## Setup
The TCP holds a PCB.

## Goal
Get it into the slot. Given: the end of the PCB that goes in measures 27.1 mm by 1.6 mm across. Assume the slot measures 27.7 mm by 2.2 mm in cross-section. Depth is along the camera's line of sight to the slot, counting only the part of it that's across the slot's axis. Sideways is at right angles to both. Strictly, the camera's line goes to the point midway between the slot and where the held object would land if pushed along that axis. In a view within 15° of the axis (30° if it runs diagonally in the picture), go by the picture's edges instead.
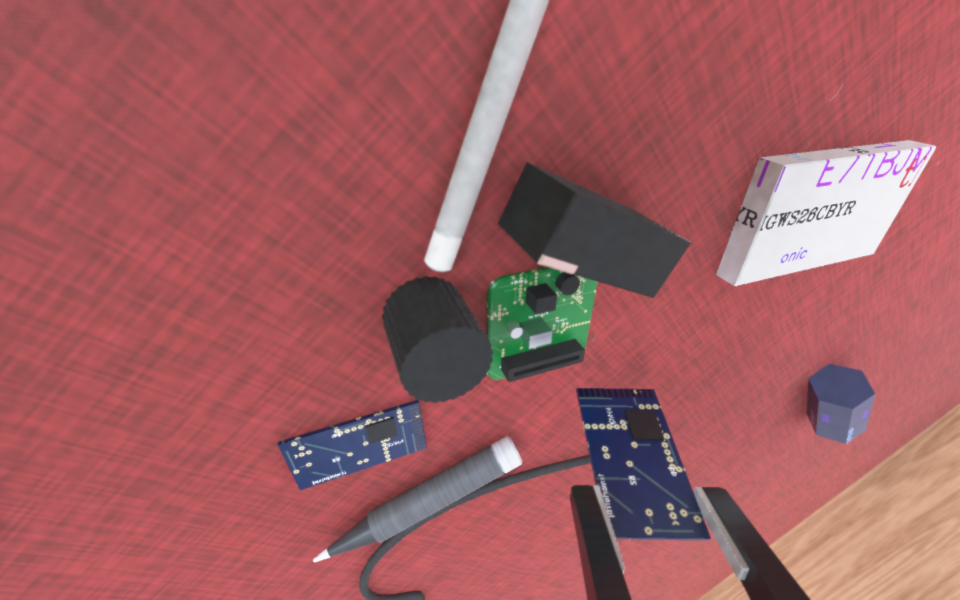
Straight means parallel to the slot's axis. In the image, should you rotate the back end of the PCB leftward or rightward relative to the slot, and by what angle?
Rightward, 21°

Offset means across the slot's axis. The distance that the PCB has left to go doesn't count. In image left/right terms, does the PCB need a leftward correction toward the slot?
Yes

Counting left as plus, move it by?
13.6 mm

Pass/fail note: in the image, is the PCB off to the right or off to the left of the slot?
Off to the right
